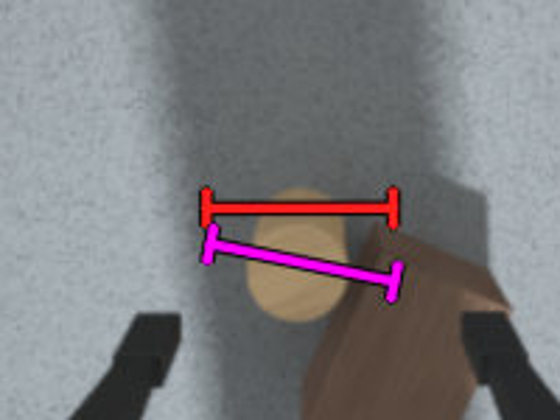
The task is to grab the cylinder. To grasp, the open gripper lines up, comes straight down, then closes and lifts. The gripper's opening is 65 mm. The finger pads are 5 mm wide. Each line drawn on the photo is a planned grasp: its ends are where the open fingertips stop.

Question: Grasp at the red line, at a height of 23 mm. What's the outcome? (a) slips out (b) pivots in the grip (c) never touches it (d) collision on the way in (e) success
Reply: a
